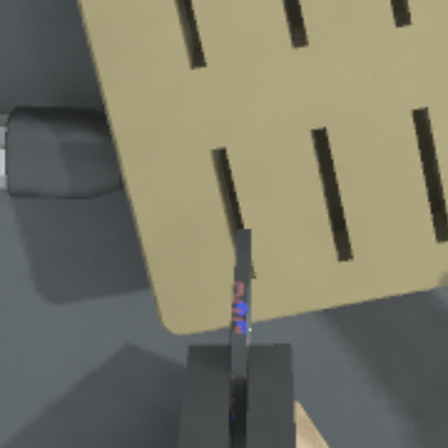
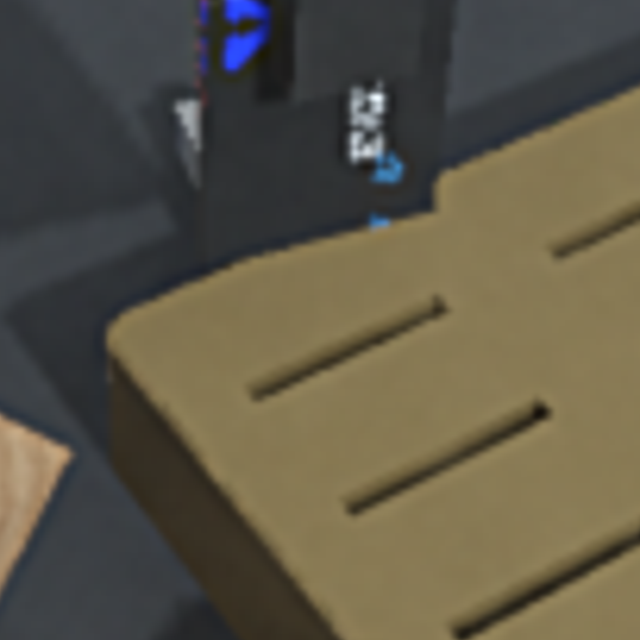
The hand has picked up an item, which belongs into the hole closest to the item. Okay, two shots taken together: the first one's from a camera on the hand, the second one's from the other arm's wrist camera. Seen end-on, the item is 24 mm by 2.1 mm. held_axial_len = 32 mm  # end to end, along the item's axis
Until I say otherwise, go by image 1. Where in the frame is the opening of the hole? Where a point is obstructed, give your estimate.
(233, 215)

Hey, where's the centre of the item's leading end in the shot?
(244, 299)

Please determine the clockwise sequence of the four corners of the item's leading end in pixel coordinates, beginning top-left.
(237, 228), (250, 228), (252, 368), (238, 368)

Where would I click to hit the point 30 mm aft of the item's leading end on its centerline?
(239, 405)

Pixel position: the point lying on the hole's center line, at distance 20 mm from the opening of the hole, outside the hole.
(230, 267)

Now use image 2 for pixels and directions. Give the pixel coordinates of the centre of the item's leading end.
(316, 235)

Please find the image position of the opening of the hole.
(348, 347)

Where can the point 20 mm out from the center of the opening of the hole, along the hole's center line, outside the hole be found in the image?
(359, 207)

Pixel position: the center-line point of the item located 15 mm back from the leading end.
(323, 116)

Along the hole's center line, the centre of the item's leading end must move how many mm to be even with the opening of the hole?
20.0 mm

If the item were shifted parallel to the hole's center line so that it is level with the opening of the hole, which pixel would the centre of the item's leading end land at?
(308, 375)

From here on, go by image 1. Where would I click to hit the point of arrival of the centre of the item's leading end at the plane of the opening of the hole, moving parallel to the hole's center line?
(246, 244)

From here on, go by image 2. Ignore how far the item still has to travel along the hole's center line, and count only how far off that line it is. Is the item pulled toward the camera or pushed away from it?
pulled

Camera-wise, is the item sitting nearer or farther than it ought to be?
nearer

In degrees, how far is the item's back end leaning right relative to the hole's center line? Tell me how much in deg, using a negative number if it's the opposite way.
0

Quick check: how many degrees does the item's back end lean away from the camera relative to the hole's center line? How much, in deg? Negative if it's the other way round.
1

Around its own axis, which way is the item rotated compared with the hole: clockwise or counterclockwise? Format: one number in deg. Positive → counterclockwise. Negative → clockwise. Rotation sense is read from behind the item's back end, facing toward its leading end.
-12
